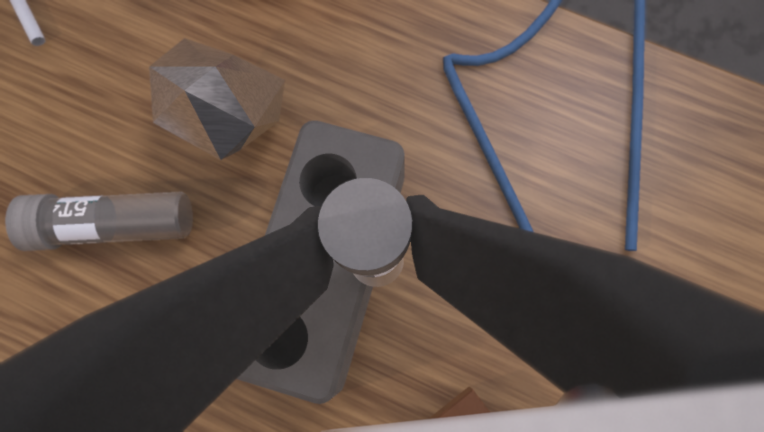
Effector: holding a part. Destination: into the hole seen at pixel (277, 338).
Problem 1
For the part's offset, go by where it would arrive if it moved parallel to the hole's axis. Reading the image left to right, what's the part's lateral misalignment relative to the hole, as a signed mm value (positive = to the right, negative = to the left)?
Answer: +30.2 mm
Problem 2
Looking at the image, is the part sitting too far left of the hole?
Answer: No
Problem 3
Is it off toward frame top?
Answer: Yes
